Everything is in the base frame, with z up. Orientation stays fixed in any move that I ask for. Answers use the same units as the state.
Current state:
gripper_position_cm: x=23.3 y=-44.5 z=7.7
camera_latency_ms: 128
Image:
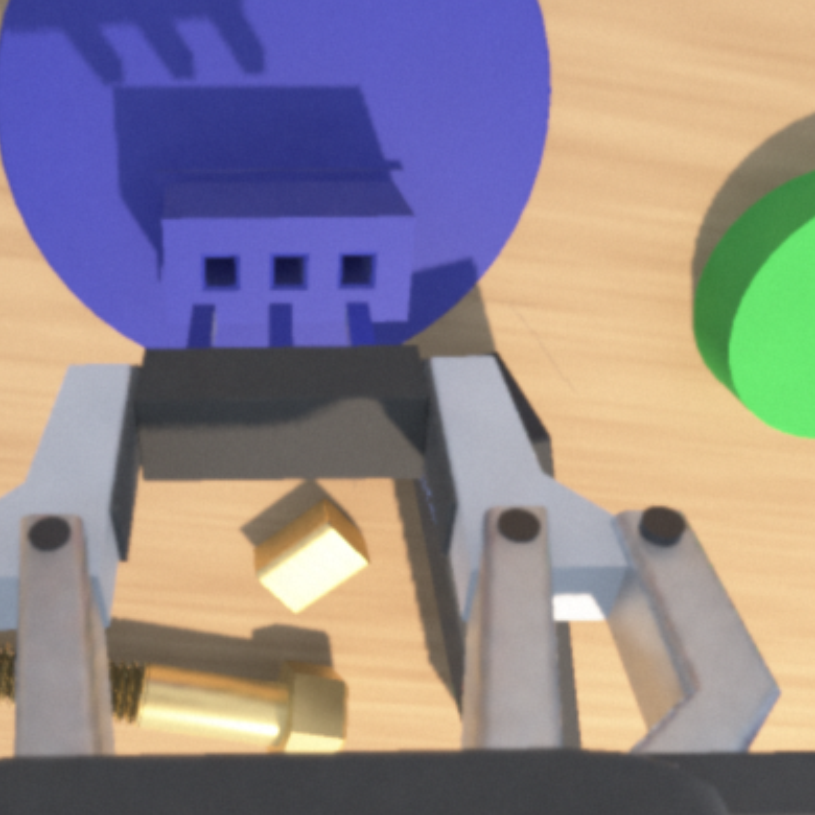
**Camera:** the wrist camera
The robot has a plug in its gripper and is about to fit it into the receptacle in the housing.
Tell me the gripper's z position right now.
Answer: 7.7
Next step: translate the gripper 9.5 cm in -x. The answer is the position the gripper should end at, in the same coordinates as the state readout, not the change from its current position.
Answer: x=13.8 y=-44.5 z=7.7
